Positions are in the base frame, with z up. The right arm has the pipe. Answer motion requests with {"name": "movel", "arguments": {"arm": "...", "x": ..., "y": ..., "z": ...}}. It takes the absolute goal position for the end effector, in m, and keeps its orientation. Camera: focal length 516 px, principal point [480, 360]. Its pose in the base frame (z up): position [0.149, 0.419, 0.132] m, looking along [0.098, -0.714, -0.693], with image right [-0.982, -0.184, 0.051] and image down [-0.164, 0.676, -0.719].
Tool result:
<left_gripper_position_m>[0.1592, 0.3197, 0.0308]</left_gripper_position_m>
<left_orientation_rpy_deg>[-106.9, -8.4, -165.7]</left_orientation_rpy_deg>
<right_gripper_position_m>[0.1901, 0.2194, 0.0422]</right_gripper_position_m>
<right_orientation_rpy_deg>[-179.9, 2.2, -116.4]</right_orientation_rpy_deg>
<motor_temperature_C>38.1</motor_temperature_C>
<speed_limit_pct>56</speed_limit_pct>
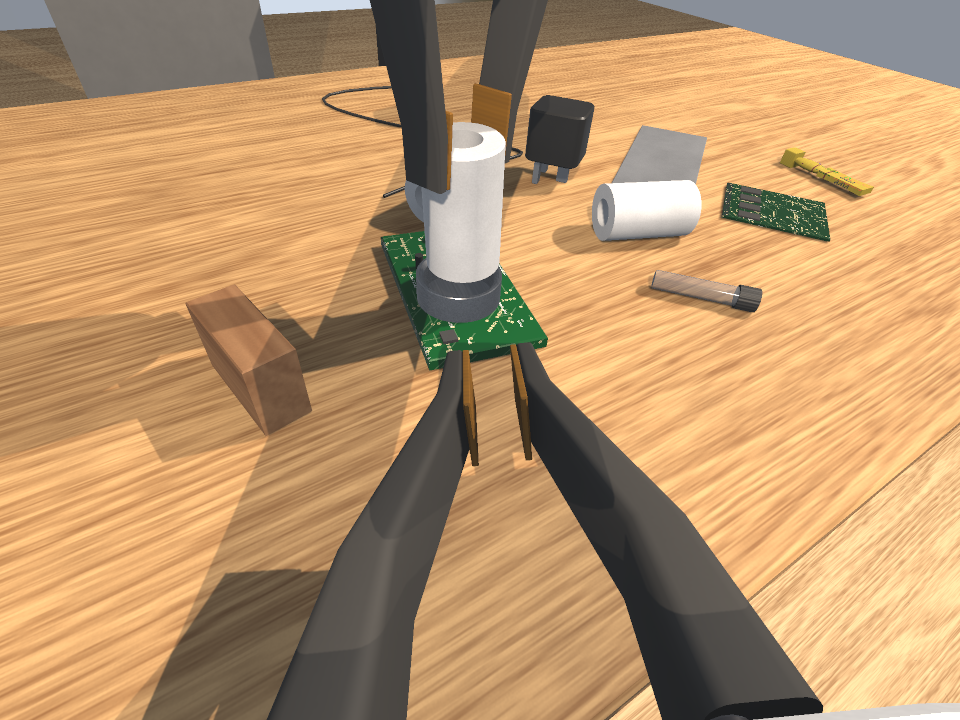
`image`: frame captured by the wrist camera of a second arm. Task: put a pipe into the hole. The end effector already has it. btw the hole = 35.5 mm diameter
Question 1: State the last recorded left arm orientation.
[-106.9, -8.4, -165.7]
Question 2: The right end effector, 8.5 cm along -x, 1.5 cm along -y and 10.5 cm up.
{"name": "movel", "arguments": {"arm": "right", "x": 0.1051, "y": 0.2044, "z": 0.1472}}
